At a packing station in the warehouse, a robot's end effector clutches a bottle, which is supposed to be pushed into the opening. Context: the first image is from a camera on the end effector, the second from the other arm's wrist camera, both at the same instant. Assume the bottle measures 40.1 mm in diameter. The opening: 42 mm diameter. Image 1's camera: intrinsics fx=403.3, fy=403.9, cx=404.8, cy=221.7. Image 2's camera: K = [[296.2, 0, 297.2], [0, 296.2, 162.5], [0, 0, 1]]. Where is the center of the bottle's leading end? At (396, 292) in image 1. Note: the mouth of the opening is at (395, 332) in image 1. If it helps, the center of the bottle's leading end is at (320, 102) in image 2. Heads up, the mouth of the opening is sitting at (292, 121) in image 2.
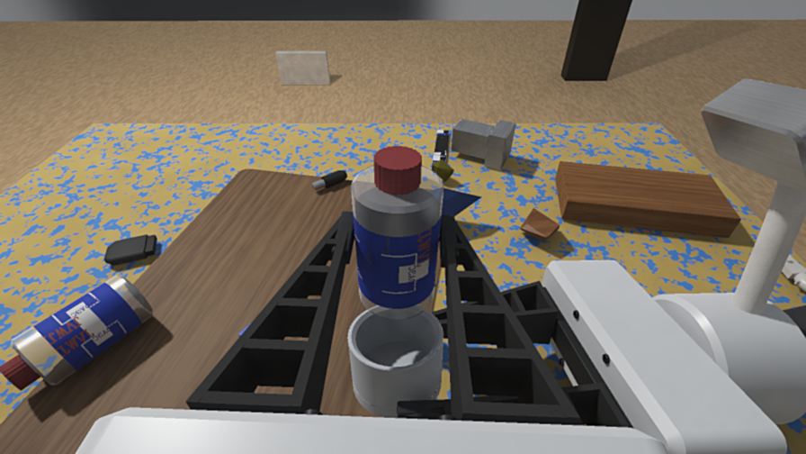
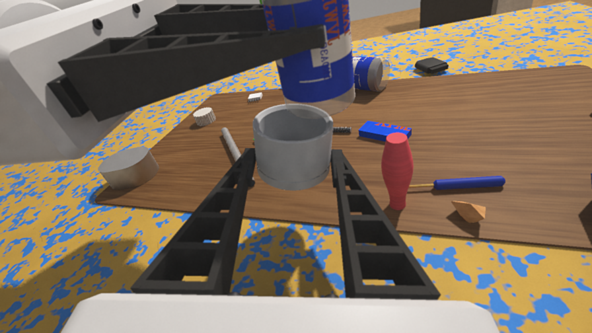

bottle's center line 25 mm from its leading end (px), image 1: (396, 258)
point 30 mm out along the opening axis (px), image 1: (393, 285)
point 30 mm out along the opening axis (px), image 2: (292, 73)
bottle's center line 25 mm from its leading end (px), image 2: (314, 60)
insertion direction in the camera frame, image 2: [0.00, 0.80, 0.60]
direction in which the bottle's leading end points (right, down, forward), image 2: [0.18, 0.78, 0.60]
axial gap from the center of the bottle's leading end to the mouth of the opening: 1.33 cm
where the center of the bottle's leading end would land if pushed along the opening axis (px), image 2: (319, 122)
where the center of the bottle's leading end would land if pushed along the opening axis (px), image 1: (397, 311)
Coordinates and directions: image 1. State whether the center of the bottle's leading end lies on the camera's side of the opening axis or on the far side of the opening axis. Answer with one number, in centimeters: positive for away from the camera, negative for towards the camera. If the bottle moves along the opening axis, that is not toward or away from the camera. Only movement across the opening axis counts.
+1.62
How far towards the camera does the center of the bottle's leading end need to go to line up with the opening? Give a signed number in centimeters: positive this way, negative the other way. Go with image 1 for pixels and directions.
+1.62
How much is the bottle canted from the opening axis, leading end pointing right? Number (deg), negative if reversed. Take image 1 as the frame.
-2
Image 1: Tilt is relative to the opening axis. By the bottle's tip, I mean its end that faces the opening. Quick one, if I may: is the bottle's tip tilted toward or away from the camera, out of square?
Away
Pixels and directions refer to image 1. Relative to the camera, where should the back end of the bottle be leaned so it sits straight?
Away from the camera
